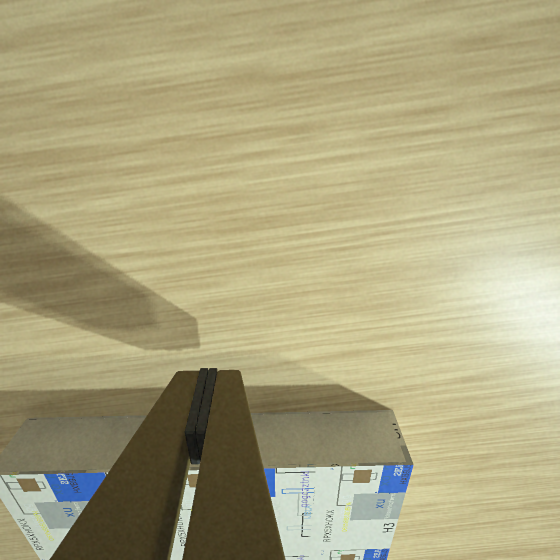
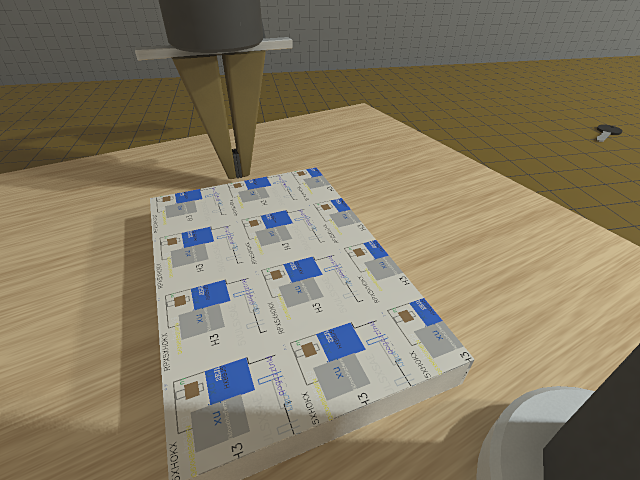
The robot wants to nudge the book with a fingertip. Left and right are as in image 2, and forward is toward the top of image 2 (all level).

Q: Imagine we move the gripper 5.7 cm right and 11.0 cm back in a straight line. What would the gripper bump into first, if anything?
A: The book
